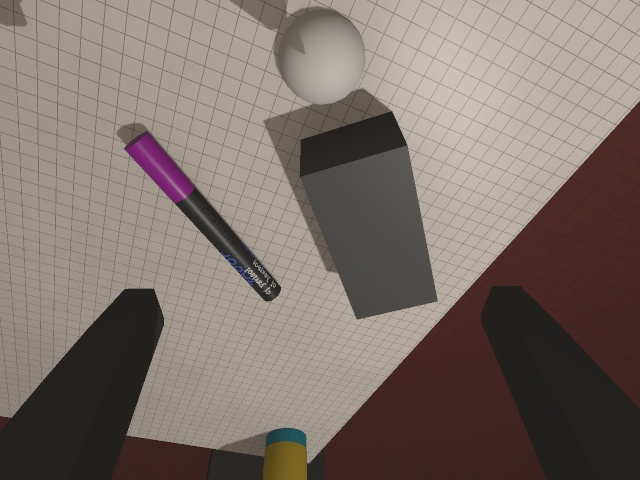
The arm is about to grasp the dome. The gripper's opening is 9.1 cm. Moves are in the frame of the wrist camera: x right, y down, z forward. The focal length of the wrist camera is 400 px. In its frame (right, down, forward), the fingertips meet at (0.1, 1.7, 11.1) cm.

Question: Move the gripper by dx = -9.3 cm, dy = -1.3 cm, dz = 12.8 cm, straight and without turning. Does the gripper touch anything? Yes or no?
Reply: No

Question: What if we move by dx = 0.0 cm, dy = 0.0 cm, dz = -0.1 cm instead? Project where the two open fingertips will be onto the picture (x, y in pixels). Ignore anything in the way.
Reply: (158, 304) and (487, 301)

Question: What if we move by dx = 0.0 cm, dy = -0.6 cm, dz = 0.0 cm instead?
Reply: (159, 280) and (486, 278)
